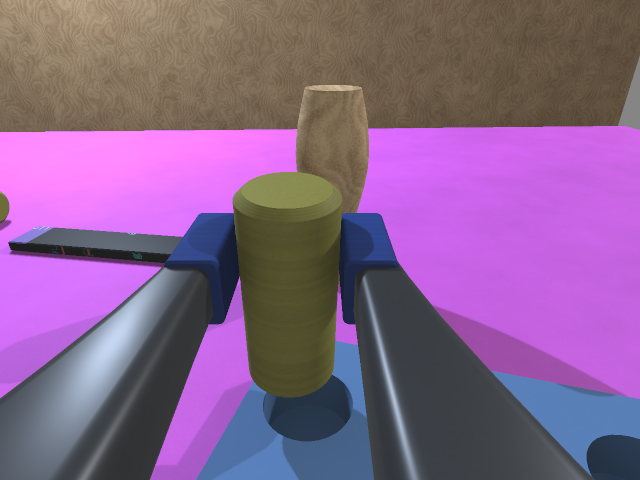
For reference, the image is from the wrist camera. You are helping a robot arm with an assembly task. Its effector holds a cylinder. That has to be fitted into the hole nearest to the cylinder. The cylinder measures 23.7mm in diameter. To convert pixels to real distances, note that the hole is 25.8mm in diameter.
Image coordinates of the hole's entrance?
(308, 402)

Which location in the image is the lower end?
(291, 367)

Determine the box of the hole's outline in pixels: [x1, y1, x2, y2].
[262, 369, 352, 441]

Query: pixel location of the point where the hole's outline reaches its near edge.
(309, 441)

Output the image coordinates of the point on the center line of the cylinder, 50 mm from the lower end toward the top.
(288, 206)

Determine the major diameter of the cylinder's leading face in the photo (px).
70 px

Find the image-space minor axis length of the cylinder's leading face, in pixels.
54 px

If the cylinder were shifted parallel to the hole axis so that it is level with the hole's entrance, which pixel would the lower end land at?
(292, 394)

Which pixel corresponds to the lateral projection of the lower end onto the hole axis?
(307, 374)

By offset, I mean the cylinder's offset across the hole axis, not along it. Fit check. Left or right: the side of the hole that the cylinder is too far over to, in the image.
Left

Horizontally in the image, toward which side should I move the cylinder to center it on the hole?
The right.

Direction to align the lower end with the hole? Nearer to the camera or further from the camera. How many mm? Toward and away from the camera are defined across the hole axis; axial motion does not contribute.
nearer, 3.1 mm

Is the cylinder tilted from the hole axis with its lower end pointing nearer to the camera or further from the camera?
further

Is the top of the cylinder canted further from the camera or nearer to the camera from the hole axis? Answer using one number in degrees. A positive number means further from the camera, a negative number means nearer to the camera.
-4.4

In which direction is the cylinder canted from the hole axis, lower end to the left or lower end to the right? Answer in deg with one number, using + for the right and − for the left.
-0.7

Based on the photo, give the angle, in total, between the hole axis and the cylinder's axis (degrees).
4.5°
